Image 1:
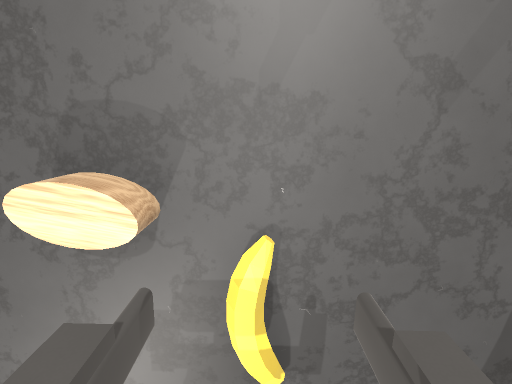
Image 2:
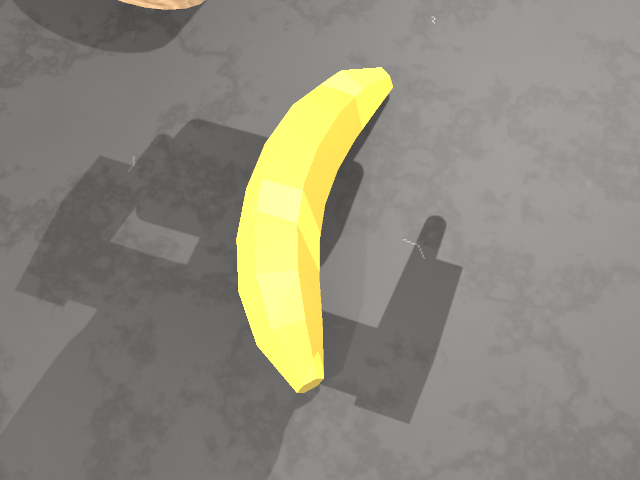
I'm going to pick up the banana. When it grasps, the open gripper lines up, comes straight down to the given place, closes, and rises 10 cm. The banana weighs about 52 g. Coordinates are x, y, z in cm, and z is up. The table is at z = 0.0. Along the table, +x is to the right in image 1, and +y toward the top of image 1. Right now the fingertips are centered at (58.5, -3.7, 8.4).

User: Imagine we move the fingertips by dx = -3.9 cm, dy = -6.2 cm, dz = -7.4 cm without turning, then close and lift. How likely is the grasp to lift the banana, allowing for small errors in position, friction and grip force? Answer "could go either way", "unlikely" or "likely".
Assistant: could go either way
